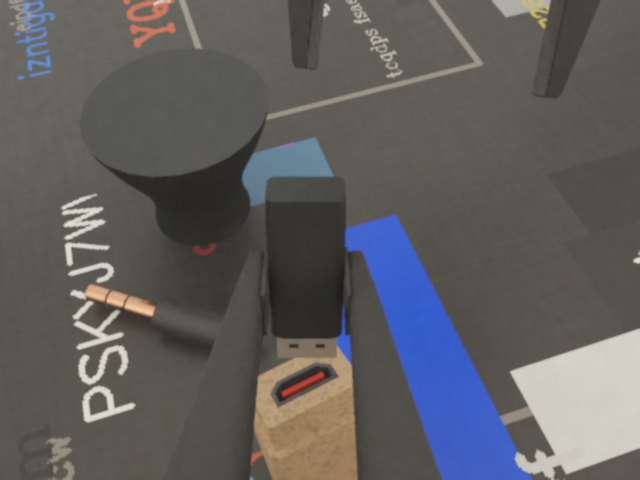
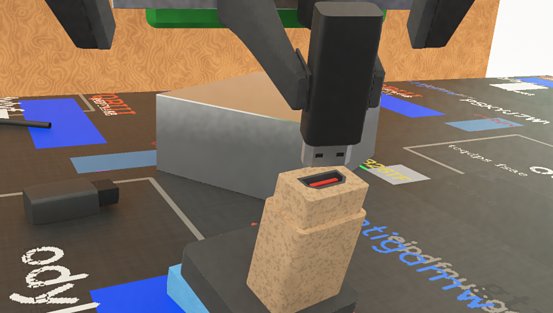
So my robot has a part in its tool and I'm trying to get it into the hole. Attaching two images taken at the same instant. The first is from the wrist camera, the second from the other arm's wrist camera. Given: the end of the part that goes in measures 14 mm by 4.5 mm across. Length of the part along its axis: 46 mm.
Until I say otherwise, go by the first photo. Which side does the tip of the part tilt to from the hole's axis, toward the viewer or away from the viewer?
Toward
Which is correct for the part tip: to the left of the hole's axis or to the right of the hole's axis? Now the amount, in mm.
3 mm right
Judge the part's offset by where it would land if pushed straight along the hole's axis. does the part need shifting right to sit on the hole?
no
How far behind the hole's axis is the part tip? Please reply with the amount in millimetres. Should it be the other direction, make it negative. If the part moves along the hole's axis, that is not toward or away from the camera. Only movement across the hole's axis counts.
+2
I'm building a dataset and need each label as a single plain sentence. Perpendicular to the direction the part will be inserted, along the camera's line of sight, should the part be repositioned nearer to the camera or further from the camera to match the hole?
It should be repositioned nearer to the camera.
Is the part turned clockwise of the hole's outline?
Yes.
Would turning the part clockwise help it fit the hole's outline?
No.
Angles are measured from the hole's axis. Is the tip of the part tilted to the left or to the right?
The tip is tilted to the left.
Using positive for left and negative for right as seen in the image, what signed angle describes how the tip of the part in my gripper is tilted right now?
9.5°
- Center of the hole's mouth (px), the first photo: (302, 381)
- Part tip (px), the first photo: (307, 351)
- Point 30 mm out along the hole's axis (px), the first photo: (279, 297)
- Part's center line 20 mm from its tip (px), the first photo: (306, 288)
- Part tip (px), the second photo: (325, 162)
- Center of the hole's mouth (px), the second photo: (324, 179)
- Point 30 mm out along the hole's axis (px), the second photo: (351, 89)
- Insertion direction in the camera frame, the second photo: [-0.20, 0.86, 0.47]
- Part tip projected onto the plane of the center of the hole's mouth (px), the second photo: (319, 184)
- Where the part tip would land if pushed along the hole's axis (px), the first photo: (312, 371)
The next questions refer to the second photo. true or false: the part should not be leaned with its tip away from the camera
true
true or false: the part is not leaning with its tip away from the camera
false
